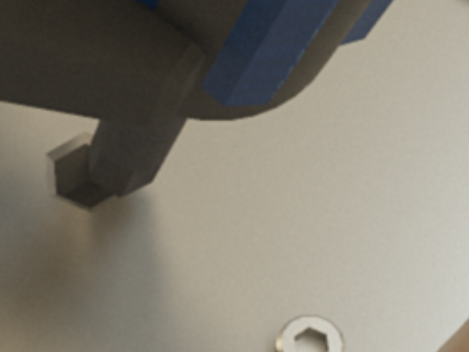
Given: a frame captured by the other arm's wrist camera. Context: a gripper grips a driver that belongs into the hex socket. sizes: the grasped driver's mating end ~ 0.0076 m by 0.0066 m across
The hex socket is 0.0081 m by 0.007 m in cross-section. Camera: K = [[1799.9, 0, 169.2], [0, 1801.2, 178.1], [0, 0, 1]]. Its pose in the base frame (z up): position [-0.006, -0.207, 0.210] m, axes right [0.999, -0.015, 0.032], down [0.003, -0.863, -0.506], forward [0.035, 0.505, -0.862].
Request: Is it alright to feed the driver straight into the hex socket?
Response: No. Swing the driver's tail end 8° to the left and 13° further from the camera, pivoting on its tip. Twist it 5° anticlockwise, as seen from its tail end. Move the driver 3.4 mm to the left and 1.6 mm further from the camera. Then slide it straight in.

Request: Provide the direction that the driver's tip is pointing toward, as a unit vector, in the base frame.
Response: [-0.14, 0.23, -0.96]

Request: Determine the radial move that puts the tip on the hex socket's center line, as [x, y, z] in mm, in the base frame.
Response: [-3.4, 1.6, 0.0]

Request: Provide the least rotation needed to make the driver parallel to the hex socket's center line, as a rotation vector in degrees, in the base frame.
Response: [-13, -8, 0]

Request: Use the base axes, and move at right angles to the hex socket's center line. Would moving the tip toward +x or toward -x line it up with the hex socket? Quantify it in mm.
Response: -x, 3.4 mm

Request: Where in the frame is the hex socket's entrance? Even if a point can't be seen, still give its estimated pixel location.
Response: [87, 171]

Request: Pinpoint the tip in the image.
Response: [120, 164]

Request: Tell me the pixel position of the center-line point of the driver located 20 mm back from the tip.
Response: [151, 99]

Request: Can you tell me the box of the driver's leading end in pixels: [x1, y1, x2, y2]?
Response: [93, 135, 147, 192]

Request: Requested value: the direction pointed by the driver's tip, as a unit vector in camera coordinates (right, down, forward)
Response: [-0.17, 0.29, 0.94]

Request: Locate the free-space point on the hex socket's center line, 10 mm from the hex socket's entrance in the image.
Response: [87, 121]

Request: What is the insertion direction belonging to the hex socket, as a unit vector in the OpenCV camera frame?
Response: [-0.03, 0.51, 0.86]

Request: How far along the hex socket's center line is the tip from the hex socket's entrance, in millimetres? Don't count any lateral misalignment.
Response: 4.2 mm

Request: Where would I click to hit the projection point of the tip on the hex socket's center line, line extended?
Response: [87, 150]

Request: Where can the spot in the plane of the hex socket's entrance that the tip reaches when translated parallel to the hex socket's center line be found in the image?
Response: [120, 184]

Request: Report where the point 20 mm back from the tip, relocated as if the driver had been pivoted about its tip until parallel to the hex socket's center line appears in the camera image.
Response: [122, 54]

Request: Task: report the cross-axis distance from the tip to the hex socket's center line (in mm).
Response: 3.8 mm
